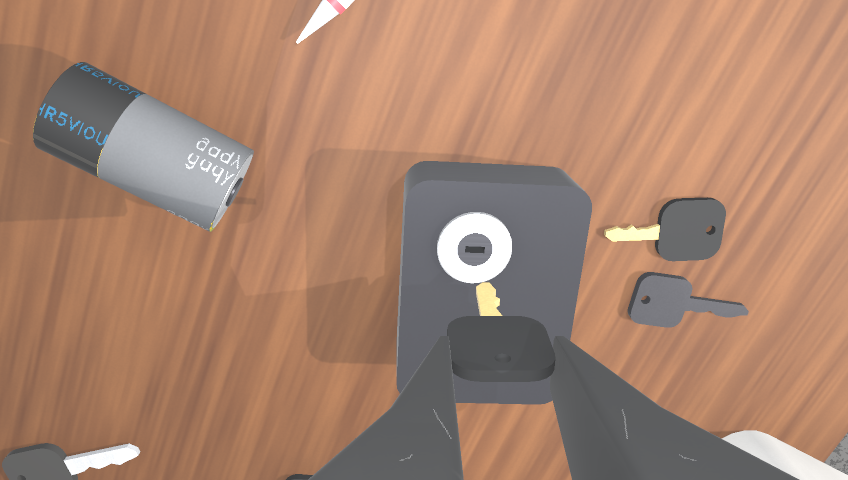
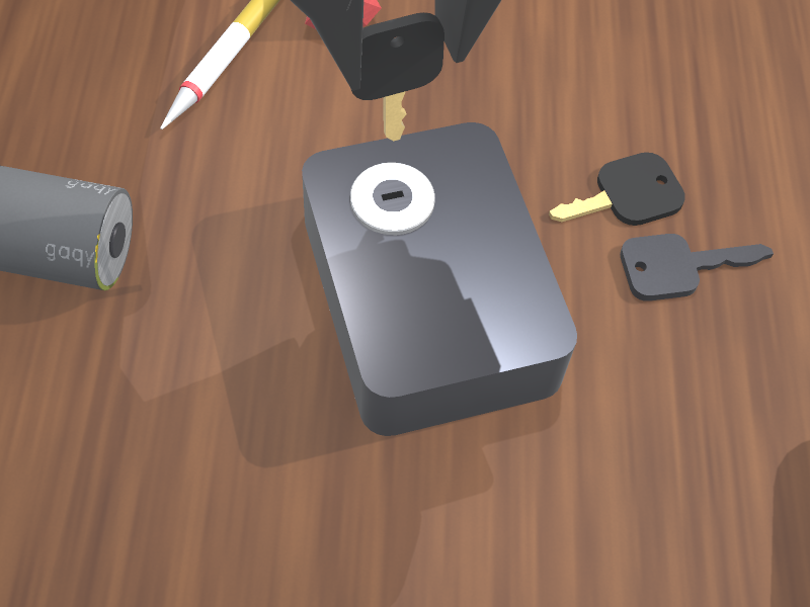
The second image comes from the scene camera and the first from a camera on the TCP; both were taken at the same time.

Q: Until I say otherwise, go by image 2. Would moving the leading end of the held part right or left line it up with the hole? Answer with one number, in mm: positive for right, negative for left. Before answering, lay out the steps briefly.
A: Tip at (395, 137), hole at (392, 195)
Gap along the axis ≈ 29.1 mm
Pushed straight in, it lands at (392, 195)
Its miss has a component of 0.4 px left
Scale that way ≈ 3.18 px/mm
Offset = 0.4 / 3.18 = 0.1 mm
Answer: 0.1
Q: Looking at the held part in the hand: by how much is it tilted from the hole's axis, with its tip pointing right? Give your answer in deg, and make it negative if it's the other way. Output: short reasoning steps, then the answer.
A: Tip at (395, 137)
30 mm back along its center line: (395, 69)
If it were straight, that would be at (399, 67)
The difference has a component of 4.0 px left
At about 3.71 px/mm, that's 4.0 / 3.71 = 1.1 mm
Its rear end leans asin(1.1 / 30) = 2° that way, so its tip points right
Answer: 2
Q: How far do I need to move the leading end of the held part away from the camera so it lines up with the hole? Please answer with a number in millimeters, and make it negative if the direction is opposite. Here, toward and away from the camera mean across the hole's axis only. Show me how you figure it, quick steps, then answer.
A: Image 2: tip at (395, 137), hole at (392, 195)
Image 1: tip at (486, 285), hole at (474, 249)
Let g be the gap along the axis, d the offset away from image 2's camera, and s the offset to the right in image 2
s ≈ -0.1 mm
In image 2 it looks 17.0 mm out along the axis: 0.59 g + 0.81 d = 17.0
In image 1 it looks 11.6 mm out along the axis: 0.4 g - 0.7 d + 0.59 s = 11.6
Solving: g = 29.0 mm, d = -0.1 mm
Answer: 0.1
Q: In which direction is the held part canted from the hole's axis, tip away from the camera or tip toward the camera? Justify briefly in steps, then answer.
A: Tip at (395, 137)
30 mm back along its center line: (395, 69)
If it were straight, that would be at (399, 67)
The difference has a component of 2.5 px toward the camera
At about 2.81 px/mm, that's 2.5 / 2.81 = 0.9 mm
Its rear end leans asin(0.9 / 30) = 2° that way, so its tip points away from the camera
Answer: away
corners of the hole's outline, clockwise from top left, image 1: (465, 246), (484, 246), (484, 253), (464, 252)
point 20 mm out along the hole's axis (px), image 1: (482, 273)
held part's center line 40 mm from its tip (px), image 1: (501, 357)
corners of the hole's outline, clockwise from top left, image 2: (380, 194), (402, 190), (404, 196), (383, 201)
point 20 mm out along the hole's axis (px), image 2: (394, 156)
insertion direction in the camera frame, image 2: [-0.04, 0.51, 0.86]
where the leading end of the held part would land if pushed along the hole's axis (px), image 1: (474, 249)
